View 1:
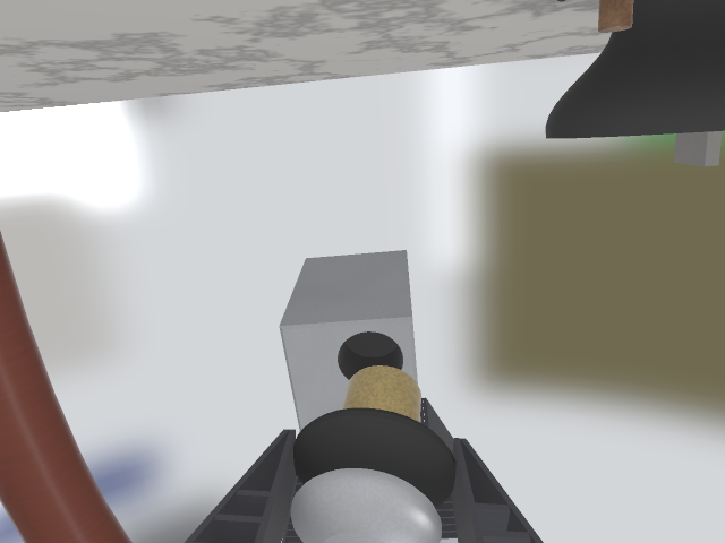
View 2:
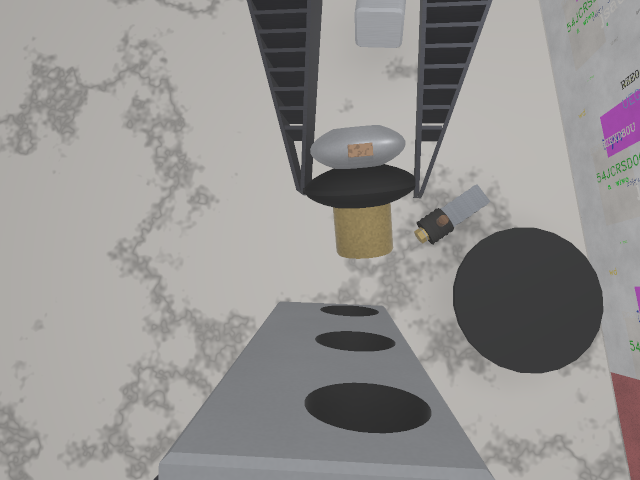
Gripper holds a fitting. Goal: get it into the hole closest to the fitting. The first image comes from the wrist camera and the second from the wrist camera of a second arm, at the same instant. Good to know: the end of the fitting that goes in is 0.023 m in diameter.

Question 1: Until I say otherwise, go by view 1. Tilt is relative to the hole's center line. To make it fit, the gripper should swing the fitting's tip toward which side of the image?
Left
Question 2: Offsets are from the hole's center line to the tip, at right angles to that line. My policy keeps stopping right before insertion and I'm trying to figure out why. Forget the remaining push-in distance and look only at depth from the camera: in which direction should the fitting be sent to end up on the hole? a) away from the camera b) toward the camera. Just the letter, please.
a
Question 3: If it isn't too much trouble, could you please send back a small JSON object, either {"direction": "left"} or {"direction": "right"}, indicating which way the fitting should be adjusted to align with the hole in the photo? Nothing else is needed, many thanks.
{"direction": "left"}
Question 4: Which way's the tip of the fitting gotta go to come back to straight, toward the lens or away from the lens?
Away
